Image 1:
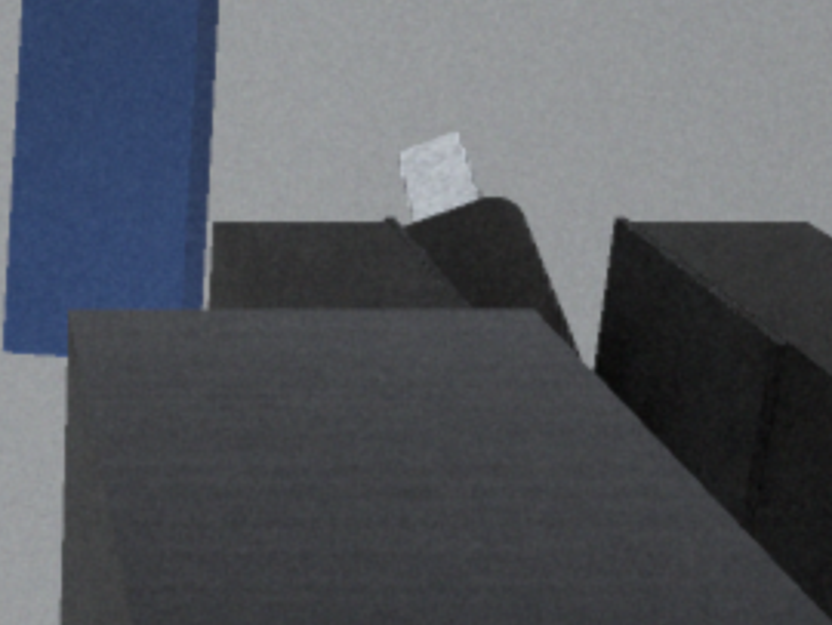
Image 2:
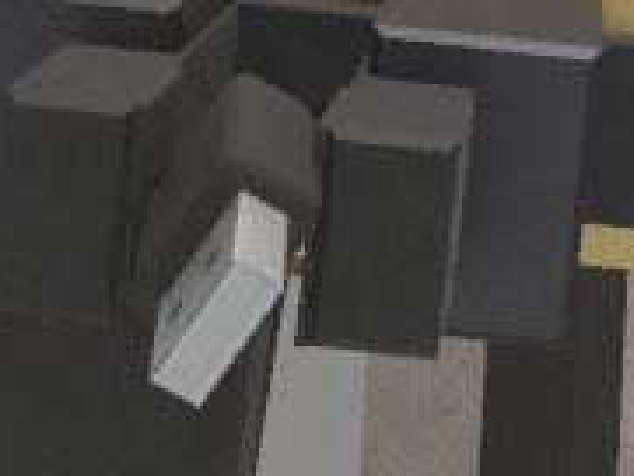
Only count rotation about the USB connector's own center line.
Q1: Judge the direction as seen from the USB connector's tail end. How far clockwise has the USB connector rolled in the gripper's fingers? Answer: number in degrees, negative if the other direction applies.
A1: -28

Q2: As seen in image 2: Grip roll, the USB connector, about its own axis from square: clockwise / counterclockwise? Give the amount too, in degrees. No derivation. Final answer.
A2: 28° clockwise

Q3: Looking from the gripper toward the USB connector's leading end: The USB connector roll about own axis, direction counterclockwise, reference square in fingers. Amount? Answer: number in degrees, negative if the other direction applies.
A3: 28

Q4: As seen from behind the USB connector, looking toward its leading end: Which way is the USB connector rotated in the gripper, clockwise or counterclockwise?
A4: Counterclockwise

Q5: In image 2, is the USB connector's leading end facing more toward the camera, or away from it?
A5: Toward
